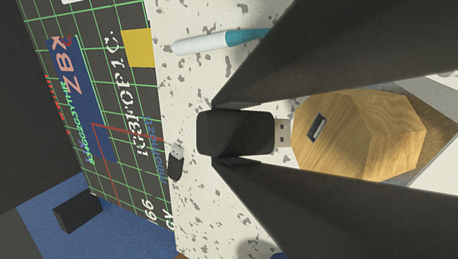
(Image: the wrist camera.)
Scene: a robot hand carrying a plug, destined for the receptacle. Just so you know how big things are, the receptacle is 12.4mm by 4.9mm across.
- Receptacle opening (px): (316, 127)
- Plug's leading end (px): (287, 133)
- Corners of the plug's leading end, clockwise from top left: (283, 119), (291, 118), (291, 147), (283, 146)
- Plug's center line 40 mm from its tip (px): (208, 133)
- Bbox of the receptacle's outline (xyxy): [307, 113, 326, 142]
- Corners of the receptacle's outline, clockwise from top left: (319, 113), (326, 120), (313, 142), (307, 135)
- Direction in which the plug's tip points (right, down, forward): [0.80, 0.00, 0.60]
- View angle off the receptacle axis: 45.2 degrees
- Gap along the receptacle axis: 12.4 mm
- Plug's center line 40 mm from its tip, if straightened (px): (199, 140)
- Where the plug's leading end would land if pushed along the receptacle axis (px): (308, 131)
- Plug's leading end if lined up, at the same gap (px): (294, 129)
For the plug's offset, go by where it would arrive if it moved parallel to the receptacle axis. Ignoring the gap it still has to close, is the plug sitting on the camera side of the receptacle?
No
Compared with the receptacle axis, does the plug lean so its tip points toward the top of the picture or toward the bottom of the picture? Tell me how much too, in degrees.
Down, 3.4 degrees
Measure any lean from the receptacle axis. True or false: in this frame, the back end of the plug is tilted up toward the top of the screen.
True
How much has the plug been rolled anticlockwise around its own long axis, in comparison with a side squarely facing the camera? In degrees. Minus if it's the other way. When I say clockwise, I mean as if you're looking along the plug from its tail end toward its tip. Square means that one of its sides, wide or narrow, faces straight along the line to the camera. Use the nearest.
0.0
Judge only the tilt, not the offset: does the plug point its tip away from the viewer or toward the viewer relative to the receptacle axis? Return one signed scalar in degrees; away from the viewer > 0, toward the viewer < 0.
+10.1
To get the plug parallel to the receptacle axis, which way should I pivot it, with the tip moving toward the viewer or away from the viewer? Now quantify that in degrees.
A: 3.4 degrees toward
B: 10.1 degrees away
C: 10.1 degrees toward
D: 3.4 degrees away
C
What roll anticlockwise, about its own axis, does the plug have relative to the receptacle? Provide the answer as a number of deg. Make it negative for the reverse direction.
+39.6
